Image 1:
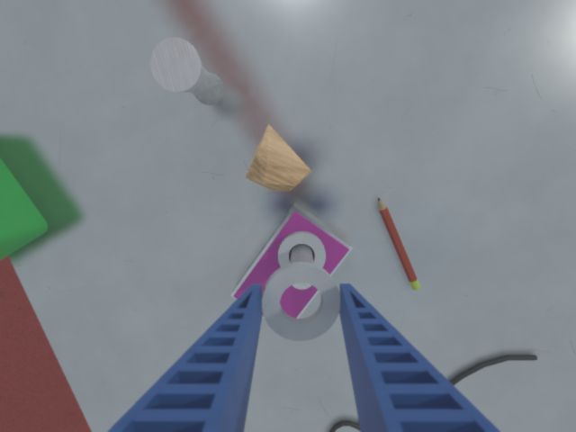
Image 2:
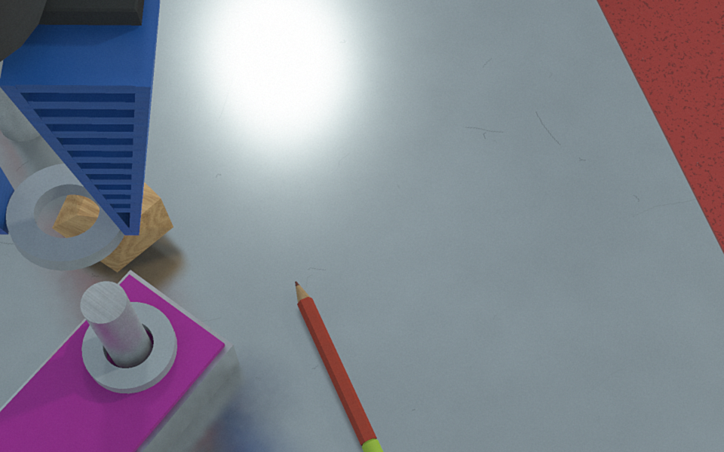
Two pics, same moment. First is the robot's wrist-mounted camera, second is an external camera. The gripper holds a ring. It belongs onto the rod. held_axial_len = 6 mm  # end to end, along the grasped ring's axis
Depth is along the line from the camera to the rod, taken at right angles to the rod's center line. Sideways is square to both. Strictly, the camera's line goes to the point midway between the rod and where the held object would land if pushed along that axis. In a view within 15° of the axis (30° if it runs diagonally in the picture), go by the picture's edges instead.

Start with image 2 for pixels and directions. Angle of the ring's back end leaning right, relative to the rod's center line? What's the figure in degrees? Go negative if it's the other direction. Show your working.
Leading end at [70, 220]
10 mm back along its center line: [64, 204]
If it were straight, that would be at [61, 206]
The difference has a component of 3.5 px right
At about 3.2 px/mm, that's 3.5 / 3.2 = 1.1 mm
Its back end leans asin(1.1 / 10) = 6° that way, so its leading end points left
=> 6
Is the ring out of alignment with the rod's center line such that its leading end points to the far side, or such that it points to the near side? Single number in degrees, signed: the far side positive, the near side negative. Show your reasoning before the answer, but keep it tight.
If it were straight, the ring would be seen about 32° from end-on
It's seen about 33° from end-on
Its back end leans 33 - 32 = 1° to the far side, so its leading end points to the near side
=> -1
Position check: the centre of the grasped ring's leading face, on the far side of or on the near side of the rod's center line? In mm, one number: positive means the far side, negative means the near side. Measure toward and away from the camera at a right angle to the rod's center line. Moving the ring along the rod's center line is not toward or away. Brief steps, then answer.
Image 2: leading end at [70, 220], rod at [103, 302]
Image 1: leading end at [300, 298], rod at [301, 277]
Let g be the gap along the axis, d the offset away from image 2's camera, and s the offset to the right in image 2
s ≈ 3.9 mm
In image 2 it looks 28.9 mm out along the axis: 0.46 g + 0.89 d - 0.01 s = 28.9
In image 1 it looks 10.5 mm out along the axis: 0.37 g - 0.77 d - 0.51 s = 10.5
Solving: g = 48.9 mm, d = 7.3 mm
=> 7.3
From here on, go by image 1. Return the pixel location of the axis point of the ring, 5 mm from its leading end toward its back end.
[301, 302]
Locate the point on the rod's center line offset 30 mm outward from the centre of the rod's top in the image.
[301, 297]
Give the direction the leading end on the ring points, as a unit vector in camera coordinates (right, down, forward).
[-0.07, -0.12, 0.99]
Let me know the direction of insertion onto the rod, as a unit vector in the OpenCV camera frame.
[0.02, -0.19, 0.98]
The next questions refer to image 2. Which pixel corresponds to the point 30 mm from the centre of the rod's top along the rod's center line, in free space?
[83, 267]
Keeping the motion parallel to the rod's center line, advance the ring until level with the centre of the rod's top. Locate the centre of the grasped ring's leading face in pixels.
[104, 282]
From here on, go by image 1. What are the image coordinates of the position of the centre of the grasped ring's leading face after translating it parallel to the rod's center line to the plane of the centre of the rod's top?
[300, 265]
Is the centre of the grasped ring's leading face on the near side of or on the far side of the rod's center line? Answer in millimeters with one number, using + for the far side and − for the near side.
-8.1
